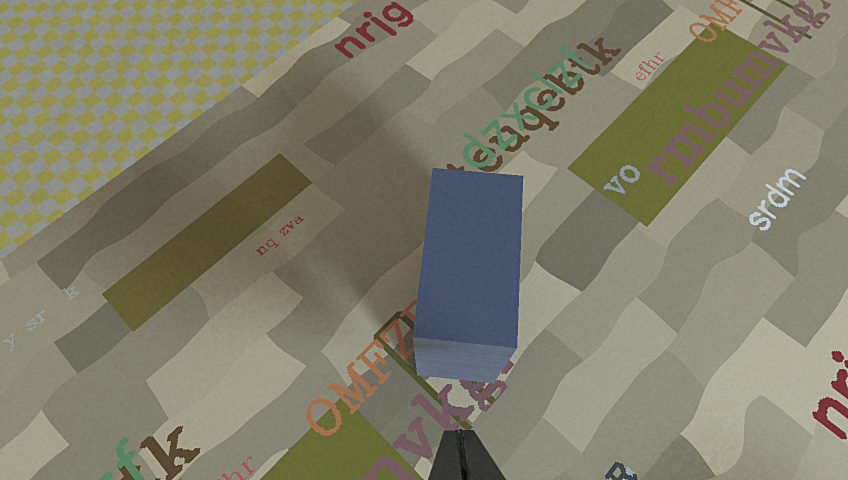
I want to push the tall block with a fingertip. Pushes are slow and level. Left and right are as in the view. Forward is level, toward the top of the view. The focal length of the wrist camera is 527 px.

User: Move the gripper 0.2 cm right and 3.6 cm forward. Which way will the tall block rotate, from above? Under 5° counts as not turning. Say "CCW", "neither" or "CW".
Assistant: neither
